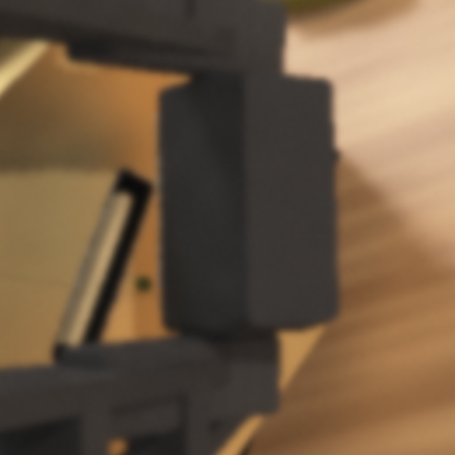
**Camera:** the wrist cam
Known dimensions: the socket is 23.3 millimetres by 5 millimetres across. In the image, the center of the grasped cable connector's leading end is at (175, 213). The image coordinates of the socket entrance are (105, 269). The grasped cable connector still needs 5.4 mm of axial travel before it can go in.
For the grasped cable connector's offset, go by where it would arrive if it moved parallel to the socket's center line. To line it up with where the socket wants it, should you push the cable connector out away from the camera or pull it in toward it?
Pull in
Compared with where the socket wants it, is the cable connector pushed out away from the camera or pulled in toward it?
Pushed out
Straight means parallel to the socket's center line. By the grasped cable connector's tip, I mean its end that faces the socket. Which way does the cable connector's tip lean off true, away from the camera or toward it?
Away
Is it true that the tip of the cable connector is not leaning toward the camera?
Yes
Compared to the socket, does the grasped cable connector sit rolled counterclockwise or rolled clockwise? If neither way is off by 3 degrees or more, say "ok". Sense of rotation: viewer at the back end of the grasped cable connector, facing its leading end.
counterclockwise
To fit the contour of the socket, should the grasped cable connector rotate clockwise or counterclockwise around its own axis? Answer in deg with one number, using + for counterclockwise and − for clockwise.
-22
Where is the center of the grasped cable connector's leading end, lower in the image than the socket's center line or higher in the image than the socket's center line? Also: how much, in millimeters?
higher, 7 mm
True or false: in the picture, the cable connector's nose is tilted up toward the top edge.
False
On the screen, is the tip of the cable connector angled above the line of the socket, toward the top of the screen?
No
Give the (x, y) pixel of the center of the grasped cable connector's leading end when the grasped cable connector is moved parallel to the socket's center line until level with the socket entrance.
(144, 213)
